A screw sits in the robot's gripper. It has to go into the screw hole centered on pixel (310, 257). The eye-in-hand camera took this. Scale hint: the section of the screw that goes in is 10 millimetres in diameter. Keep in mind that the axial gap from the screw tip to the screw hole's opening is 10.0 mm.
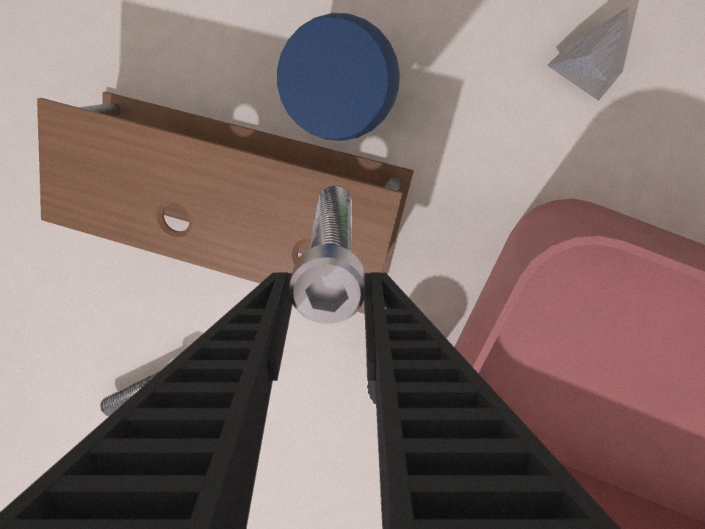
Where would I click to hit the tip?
[335, 200]

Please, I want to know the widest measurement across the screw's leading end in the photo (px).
32 px

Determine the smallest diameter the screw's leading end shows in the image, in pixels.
30 px

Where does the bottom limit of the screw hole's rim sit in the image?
[311, 271]

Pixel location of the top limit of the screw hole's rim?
[310, 242]

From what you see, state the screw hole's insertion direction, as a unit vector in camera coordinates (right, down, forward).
[0.21, -0.36, 0.91]

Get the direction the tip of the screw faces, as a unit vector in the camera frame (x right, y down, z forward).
[0.00, -0.45, 0.90]

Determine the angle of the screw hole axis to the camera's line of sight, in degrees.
26°

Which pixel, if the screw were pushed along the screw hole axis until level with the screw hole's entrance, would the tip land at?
[342, 192]

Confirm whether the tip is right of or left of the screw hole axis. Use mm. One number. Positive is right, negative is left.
11.0

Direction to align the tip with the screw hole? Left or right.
left

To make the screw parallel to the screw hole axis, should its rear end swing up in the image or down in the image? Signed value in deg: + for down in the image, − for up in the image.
-5

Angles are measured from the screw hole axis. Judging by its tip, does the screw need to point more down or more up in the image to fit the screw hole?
down

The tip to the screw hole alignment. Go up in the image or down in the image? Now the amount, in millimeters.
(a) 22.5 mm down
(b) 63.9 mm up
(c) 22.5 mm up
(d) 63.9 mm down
a

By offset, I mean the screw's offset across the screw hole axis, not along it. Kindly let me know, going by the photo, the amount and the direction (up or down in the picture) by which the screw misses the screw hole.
Up, 22.5 mm

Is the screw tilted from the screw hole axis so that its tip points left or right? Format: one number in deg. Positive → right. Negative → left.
-12

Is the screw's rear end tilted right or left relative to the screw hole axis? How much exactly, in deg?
right, 12°
